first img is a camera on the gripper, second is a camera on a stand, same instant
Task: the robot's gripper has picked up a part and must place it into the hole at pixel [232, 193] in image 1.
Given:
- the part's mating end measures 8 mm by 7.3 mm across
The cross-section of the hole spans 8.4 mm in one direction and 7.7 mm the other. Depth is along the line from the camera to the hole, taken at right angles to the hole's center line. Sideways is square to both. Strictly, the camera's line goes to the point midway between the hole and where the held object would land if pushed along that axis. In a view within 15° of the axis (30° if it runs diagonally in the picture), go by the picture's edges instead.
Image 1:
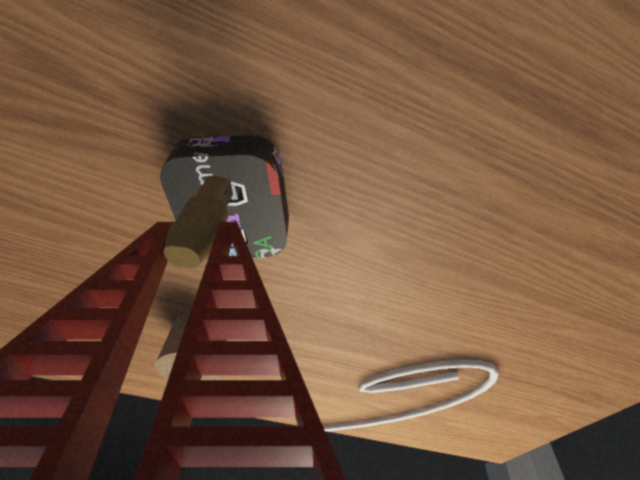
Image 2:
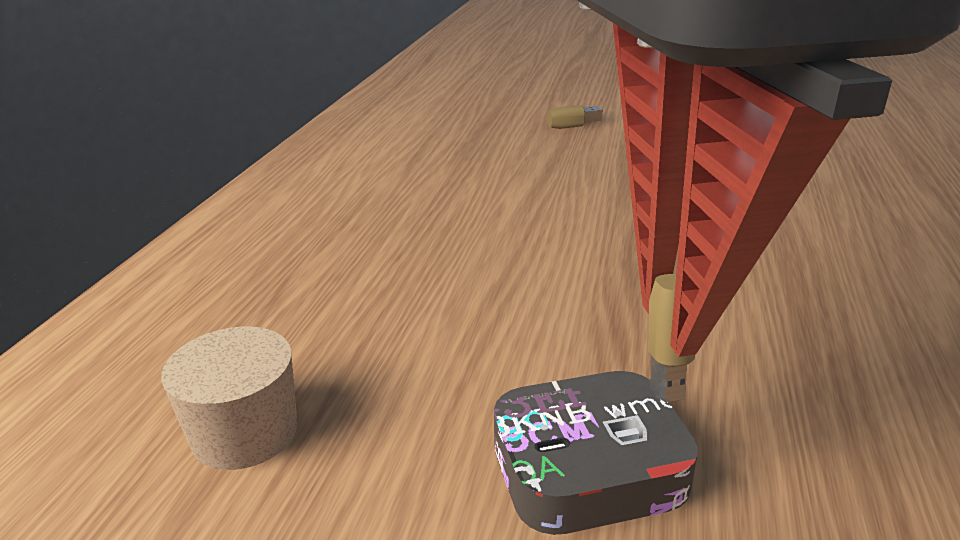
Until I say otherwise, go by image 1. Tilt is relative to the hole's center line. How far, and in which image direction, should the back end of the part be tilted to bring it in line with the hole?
7° to the right
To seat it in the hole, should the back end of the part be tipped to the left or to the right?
right
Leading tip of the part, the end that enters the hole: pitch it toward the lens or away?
Away
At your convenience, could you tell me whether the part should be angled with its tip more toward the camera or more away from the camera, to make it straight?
Away
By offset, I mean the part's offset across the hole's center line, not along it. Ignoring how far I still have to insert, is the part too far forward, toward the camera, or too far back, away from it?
It's too far forward.
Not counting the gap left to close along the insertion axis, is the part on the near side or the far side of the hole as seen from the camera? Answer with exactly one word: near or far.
near
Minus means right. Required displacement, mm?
-4.4 mm
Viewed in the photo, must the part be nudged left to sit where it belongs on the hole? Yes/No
No
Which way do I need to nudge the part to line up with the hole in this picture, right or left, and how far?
Right, 4.4 mm
